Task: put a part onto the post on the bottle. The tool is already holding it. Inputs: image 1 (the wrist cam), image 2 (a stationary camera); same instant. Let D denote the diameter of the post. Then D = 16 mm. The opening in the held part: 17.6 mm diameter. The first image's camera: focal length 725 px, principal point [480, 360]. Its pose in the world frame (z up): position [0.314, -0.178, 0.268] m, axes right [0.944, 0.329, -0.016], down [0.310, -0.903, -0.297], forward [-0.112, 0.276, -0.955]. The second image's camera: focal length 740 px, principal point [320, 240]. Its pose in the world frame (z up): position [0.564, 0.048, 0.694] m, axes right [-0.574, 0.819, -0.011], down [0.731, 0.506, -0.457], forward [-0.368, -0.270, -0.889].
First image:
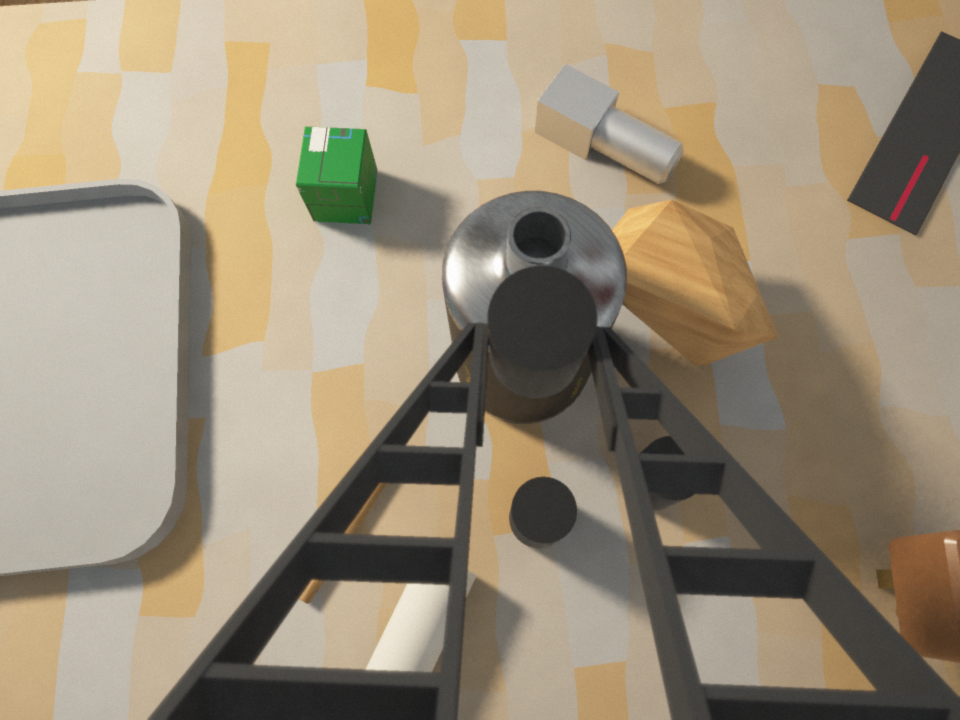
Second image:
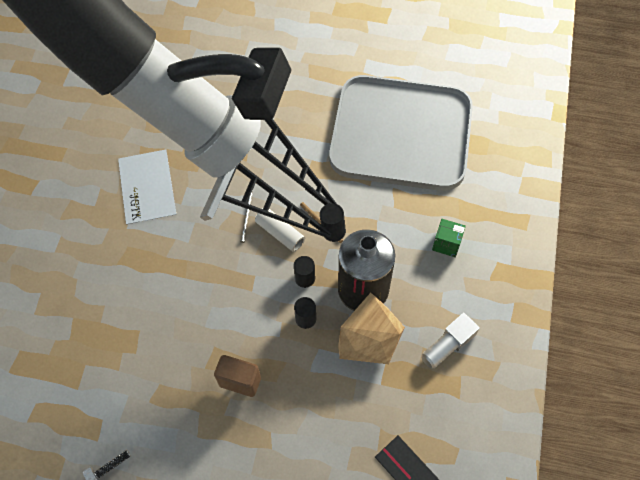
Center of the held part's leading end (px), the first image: [535, 354]
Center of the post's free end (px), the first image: [539, 234]
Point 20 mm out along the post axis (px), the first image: [544, 193]
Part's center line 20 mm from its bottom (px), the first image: [539, 332]
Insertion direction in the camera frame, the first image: [0.02, 0.30, 0.95]
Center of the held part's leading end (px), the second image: [334, 231]
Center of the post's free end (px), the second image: [368, 243]
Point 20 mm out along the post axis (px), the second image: [369, 232]
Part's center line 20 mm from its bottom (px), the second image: [332, 220]
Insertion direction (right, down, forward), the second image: [0.01, 0.46, 0.89]
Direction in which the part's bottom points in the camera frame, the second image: [0.09, 0.49, 0.87]
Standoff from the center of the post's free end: 2 mm
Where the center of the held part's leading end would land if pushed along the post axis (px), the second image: [334, 232]
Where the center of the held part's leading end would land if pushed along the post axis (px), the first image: [534, 357]

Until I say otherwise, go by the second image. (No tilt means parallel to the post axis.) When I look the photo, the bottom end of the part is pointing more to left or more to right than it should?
right

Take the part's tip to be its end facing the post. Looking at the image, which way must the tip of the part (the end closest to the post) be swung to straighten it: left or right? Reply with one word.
left

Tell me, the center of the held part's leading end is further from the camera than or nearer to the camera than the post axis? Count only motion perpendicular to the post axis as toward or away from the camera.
Further

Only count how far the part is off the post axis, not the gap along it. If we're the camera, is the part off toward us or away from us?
away from us

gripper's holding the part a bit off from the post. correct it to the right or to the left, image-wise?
to the right

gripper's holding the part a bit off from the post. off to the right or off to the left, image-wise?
to the left

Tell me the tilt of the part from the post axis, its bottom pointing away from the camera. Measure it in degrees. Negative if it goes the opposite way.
-2

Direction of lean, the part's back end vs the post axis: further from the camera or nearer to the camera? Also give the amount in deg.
Further, 2°
